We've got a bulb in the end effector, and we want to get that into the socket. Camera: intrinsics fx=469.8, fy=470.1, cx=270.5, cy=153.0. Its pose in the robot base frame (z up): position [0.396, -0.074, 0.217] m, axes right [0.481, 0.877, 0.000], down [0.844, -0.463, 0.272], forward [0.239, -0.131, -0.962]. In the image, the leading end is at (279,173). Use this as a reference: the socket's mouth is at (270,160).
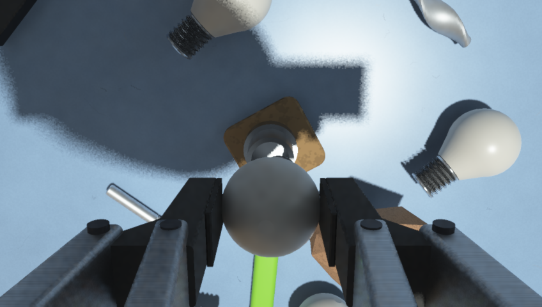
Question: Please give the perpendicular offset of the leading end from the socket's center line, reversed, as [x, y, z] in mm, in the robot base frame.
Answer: [-0.1, -3.4, 0.0]
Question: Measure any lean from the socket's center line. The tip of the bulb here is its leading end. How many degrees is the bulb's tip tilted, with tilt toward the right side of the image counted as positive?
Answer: 5.2°
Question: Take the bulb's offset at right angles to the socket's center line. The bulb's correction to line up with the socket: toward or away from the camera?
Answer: Away
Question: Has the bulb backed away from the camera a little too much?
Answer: No
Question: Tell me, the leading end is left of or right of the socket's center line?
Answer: Right
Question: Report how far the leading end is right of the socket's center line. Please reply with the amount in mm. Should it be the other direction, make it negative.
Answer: 3.1
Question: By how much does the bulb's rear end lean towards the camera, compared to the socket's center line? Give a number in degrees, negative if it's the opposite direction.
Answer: 0.2
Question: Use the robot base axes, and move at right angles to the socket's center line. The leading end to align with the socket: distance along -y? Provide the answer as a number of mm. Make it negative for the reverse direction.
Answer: 3.4
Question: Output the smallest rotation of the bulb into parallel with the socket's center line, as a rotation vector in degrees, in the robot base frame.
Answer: [-5, 3, 0]
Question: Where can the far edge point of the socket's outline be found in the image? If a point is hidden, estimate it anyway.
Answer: (270,178)
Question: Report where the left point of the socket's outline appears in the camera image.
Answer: (251,161)
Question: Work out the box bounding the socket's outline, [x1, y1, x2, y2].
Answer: [251, 142, 289, 178]
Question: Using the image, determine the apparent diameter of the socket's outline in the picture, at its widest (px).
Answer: 38 px
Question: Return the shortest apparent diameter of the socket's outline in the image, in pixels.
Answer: 37 px
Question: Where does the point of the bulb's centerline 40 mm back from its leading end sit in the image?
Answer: (268,218)
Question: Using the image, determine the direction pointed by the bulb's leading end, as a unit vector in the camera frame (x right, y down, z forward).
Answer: [0.09, -0.27, 0.96]
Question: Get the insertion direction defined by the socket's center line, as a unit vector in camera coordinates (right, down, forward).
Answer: [0.00, -0.27, 0.96]
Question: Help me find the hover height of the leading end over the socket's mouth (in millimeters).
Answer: 20.7 mm
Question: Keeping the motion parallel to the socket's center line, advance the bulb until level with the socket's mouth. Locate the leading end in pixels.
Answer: (278,157)
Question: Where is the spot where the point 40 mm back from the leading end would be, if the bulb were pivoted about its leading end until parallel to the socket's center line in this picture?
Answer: (281,219)
